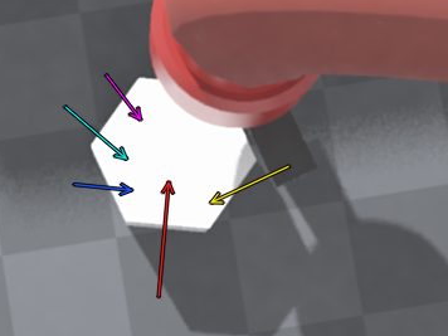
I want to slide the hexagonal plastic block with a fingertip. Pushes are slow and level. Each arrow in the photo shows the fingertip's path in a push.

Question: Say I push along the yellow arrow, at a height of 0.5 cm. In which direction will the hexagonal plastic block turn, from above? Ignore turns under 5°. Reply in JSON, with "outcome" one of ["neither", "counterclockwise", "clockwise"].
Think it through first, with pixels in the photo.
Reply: The push goes from (288, 166) to (211, 202).
In the photo, it goes mostly left.
The center of mass is at (172, 157).
The push's line passes below the center of mass.
Pushing left, below the center of mass, turns it clockwise.
Answer: {"outcome": "clockwise"}
